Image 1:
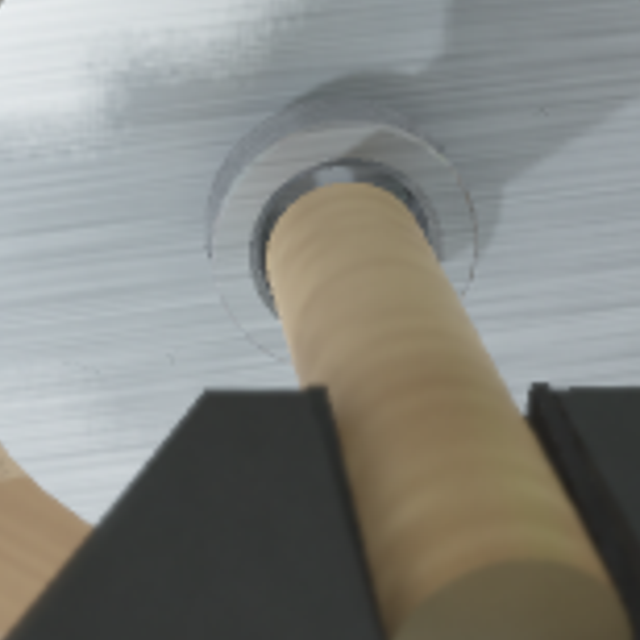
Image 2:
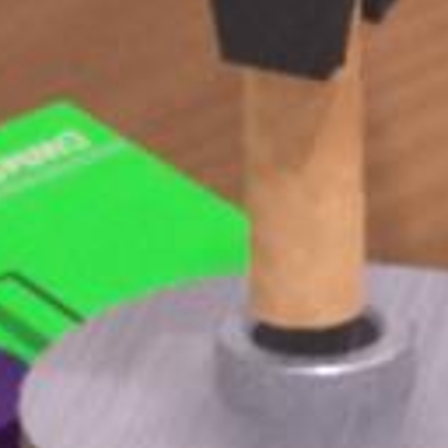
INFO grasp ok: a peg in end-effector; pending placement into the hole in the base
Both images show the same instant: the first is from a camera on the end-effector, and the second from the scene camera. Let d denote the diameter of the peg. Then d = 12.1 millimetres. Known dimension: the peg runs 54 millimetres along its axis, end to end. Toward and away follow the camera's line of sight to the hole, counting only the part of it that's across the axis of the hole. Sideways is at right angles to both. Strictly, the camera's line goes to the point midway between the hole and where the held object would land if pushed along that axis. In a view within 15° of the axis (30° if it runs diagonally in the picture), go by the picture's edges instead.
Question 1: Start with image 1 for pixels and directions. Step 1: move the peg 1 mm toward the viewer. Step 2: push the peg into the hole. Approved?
Not yet. That move goes the wrong way. Shift the peg 1 mm away from the viewer. Then slide it straight in.
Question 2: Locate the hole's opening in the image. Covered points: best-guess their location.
[347, 252]
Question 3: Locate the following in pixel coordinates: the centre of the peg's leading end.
[345, 257]
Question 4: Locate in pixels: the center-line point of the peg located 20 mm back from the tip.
[391, 367]
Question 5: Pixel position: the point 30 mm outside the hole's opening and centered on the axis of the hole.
[419, 425]
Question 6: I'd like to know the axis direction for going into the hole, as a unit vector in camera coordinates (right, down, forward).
[0.00, -0.40, 0.92]
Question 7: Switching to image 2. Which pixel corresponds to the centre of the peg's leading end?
[307, 303]
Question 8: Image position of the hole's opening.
[315, 327]
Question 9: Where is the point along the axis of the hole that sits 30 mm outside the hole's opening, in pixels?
[310, 62]
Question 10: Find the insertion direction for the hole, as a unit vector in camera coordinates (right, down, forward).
[0.00, 0.95, 0.32]
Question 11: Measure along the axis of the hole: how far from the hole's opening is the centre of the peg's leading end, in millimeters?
3 mm
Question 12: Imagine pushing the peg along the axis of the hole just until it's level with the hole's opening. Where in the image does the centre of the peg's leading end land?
[307, 328]
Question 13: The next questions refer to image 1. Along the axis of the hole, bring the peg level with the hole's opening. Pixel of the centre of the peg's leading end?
[340, 244]
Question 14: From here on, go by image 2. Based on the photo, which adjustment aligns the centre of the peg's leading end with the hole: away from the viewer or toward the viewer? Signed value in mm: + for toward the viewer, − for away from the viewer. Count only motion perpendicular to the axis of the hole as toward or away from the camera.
0
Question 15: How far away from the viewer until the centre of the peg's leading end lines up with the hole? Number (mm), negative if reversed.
0
